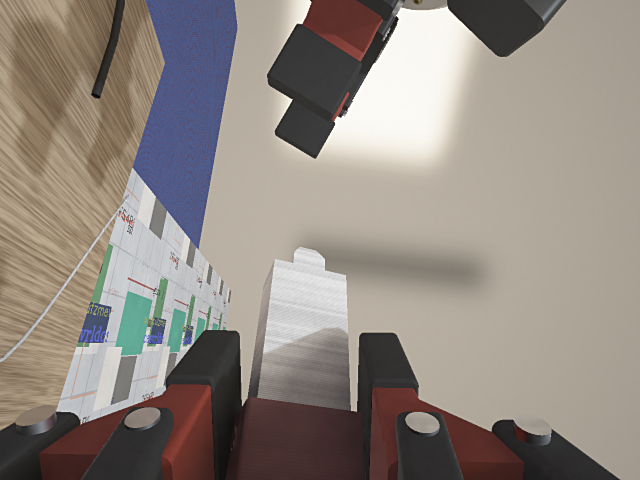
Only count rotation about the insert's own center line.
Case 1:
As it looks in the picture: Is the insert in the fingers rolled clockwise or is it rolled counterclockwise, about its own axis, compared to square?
Clockwise

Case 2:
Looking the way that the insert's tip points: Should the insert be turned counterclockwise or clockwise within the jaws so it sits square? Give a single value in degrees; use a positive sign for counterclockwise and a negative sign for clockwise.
19.9

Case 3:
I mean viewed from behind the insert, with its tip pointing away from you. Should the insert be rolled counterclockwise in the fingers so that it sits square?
Yes
